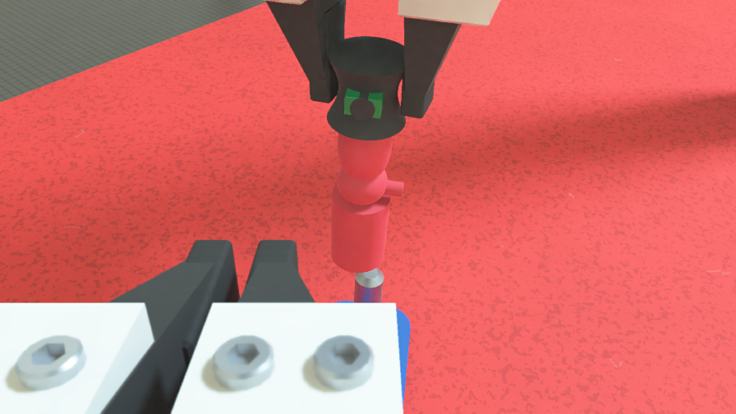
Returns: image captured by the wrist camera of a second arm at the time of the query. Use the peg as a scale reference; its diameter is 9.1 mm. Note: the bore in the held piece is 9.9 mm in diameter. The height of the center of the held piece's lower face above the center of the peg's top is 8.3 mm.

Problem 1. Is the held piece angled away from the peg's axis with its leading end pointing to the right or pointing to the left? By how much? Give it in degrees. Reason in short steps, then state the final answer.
Leading end at (357, 253)
50 mm back along its center line: (366, 113)
If it were straight, that would be at (366, 113)
The difference has a component of 0.0 px to the right
At about 4.08 px/mm, that's 0.0 / 4.08 = 0.0 mm
Its tail end leans asin(0.0 / 50) = 0° that way
=> 0°

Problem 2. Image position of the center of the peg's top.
(370, 272)

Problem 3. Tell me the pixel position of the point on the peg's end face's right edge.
(378, 273)

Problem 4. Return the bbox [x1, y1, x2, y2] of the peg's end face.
[361, 266, 378, 278]

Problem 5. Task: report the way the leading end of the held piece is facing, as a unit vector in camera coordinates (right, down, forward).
[-0.06, 0.74, 0.67]

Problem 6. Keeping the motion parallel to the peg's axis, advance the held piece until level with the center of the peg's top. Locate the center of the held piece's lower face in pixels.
(356, 271)

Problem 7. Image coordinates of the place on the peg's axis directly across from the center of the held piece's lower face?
(371, 254)
